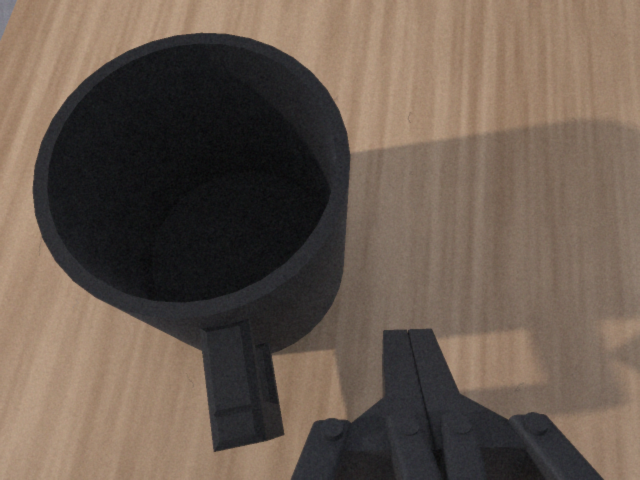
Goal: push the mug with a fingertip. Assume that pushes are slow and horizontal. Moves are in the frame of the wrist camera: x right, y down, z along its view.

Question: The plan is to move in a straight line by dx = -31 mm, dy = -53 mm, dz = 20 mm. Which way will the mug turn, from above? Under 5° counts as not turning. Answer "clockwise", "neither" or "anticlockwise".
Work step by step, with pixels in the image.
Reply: The push goes from [406, 346] to [291, 155].
In the image, it goes mostly up.
The center of mass is at [231, 244]. Projected to the push's height, it's at [218, 224].
The push's line passes right of the center of mass.
Pushing up, right of the center of mass, turns it counterclockwise.
Answer: anticlockwise
